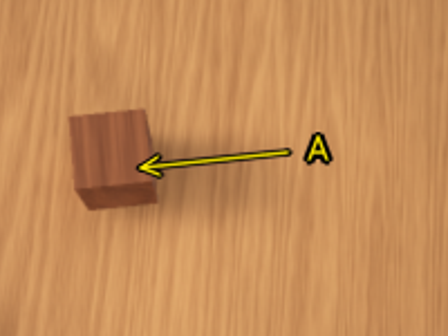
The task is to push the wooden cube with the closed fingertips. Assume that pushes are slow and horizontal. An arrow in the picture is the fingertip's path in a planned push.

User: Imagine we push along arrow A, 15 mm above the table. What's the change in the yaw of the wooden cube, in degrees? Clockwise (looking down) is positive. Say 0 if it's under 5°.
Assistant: 27
